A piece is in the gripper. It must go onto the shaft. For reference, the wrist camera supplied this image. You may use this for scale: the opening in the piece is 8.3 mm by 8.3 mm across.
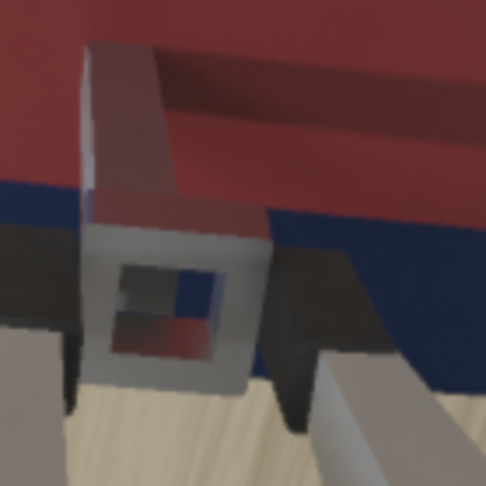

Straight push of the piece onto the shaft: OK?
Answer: No. Tilt the piece's rear end 3 deg closer to the camera, pivoting on its leading end. Shift the piece 2.5 mm left and 1.4 mm farther from the camera. Then guide it straight on.
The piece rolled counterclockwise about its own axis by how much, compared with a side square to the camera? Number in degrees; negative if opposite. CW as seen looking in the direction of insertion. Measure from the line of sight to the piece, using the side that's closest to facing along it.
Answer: -10
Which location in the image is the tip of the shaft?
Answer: (135, 272)
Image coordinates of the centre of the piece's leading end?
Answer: (165, 273)
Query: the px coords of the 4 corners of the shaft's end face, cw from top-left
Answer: (97, 228), (185, 237), (172, 315), (85, 307)
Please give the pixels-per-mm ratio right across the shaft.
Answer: 11.8
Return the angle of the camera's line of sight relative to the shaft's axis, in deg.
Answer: 26 deg
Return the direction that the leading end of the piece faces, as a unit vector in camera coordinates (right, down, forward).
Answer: [0.05, -0.34, 0.94]
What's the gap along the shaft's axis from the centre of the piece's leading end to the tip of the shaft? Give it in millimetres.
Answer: 3.6 mm
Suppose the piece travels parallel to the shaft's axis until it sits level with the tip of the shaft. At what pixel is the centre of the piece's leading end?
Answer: (162, 254)
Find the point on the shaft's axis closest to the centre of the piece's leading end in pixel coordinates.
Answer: (137, 291)
